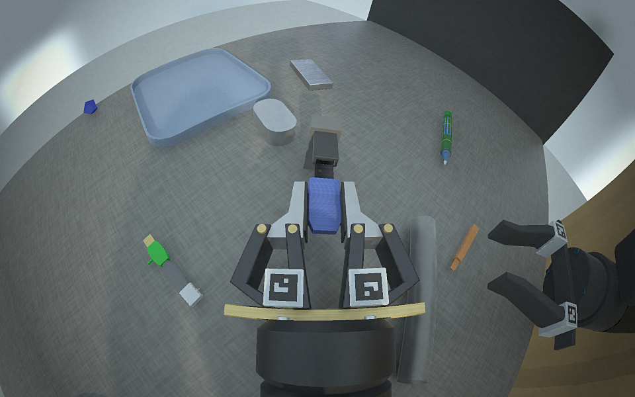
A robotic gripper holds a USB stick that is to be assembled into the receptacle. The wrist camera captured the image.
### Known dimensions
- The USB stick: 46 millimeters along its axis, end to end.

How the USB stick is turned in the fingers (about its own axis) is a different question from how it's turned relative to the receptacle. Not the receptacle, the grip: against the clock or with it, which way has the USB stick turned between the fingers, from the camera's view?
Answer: with
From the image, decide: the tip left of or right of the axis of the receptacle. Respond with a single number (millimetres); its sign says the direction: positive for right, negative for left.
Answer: -1
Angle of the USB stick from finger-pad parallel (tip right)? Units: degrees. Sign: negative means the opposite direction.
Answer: 0
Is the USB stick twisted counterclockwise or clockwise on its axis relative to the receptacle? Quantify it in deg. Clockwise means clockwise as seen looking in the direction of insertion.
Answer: 2 deg counterclockwise
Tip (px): (323, 166)
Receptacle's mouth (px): (325, 161)
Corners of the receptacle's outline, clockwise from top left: (316, 158), (335, 160), (334, 165), (315, 163)
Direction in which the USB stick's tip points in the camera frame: [0.00, -0.85, 0.53]
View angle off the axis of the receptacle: 49 deg
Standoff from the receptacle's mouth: 2 mm
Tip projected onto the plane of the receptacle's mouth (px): (323, 163)
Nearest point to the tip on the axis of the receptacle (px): (325, 164)
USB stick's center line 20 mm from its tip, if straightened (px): (323, 192)
